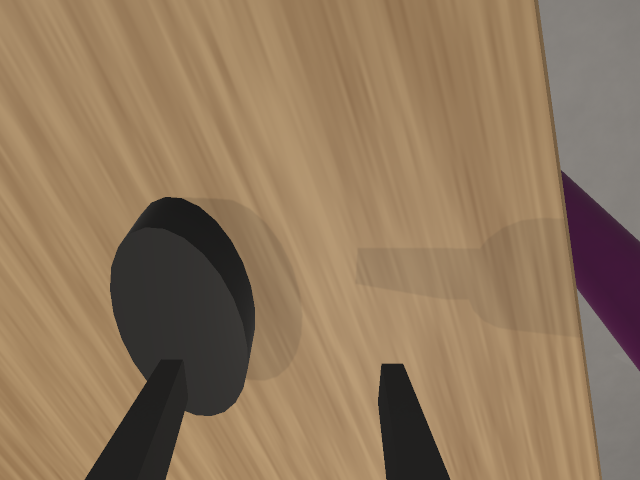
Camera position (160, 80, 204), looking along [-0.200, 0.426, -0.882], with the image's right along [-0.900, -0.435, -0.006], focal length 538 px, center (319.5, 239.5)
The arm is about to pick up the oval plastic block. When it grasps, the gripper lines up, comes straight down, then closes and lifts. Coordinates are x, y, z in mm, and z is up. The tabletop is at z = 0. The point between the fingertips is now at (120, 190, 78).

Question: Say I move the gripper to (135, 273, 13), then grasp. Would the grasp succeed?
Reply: No.

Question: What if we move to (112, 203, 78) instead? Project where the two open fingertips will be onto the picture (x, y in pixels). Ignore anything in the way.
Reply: (196, 413) and (382, 416)

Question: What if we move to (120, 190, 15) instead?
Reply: (220, 272) and (365, 274)

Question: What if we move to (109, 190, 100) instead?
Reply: (205, 449) and (422, 453)

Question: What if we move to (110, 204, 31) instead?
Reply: (225, 328) and (375, 331)

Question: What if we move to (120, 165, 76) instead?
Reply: (216, 314) and (421, 318)

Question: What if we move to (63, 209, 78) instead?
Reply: (325, 470) and (498, 473)

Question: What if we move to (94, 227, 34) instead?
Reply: (238, 386) and (382, 389)
